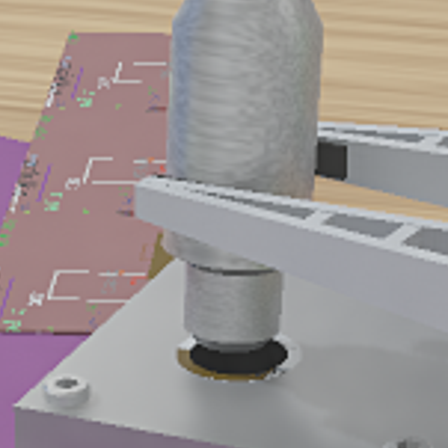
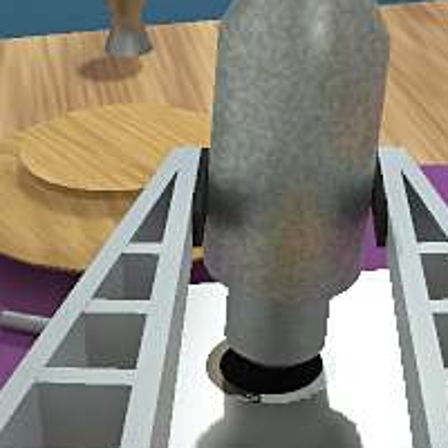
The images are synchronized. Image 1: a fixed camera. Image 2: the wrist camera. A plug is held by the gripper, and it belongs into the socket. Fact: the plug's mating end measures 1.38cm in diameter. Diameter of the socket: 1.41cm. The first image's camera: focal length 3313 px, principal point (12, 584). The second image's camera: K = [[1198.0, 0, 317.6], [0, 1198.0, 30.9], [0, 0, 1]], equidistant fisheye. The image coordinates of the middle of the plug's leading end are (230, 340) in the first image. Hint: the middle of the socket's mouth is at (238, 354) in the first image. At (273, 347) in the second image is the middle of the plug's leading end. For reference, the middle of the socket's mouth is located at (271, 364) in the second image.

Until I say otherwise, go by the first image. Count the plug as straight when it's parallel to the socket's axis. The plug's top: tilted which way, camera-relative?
Away from the camera.

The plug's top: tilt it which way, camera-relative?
Toward the camera.

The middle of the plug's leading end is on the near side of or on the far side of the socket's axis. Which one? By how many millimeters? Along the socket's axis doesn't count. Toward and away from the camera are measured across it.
Far side, 1 mm

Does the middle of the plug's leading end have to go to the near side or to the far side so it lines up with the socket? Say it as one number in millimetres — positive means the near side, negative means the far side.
1

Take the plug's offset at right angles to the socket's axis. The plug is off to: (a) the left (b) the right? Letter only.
a

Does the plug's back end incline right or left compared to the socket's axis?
Right

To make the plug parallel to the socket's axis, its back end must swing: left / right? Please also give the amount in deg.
Left, 3°
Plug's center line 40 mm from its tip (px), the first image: (245, 65)
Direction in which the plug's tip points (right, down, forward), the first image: [-0.02, 0.91, 0.41]
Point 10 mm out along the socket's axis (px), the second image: (269, 302)
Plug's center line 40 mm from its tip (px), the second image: (300, 76)
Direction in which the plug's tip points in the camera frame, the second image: [-0.10, 0.94, 0.33]
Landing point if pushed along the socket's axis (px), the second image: (274, 357)
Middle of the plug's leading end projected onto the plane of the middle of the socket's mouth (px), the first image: (230, 351)
